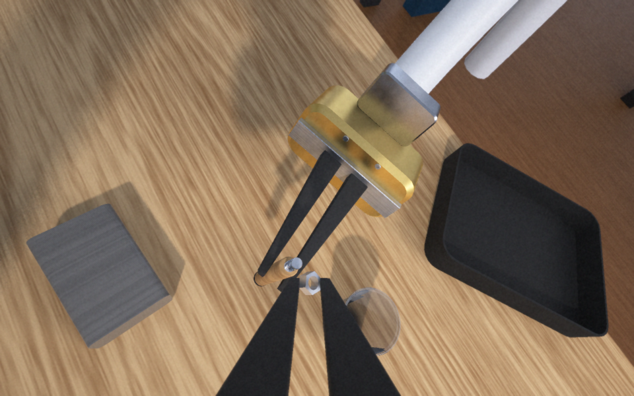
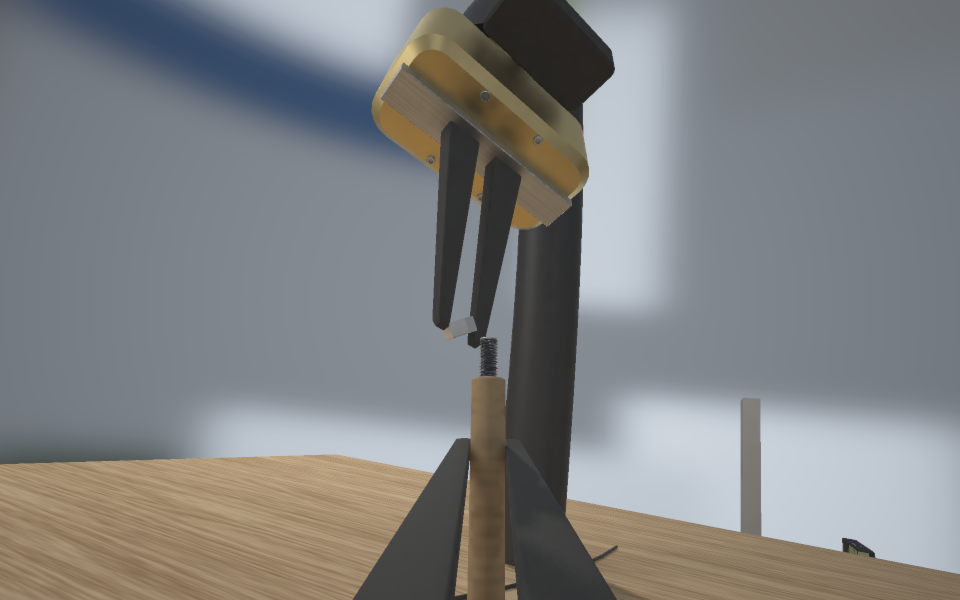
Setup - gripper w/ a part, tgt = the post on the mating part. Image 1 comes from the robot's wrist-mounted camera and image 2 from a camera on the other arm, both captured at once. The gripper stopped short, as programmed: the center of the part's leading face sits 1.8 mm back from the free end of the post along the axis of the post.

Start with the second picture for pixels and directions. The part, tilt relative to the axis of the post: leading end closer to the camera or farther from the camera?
Farther
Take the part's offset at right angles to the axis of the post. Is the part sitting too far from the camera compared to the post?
Yes
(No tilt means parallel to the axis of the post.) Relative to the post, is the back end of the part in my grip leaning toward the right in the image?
No
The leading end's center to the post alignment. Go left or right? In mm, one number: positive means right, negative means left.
9
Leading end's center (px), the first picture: (306, 283)
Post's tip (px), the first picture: (296, 263)
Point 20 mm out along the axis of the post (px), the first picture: (311, 257)
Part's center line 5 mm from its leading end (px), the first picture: (313, 282)
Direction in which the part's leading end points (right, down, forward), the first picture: [-0.69, 0.21, 0.69]
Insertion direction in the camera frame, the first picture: [-0.37, 0.31, 0.87]
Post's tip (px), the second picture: (488, 338)
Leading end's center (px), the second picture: (461, 335)
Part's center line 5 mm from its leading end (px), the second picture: (457, 321)
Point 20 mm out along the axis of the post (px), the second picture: (489, 279)
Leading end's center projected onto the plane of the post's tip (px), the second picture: (461, 341)
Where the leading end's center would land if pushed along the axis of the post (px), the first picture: (304, 283)
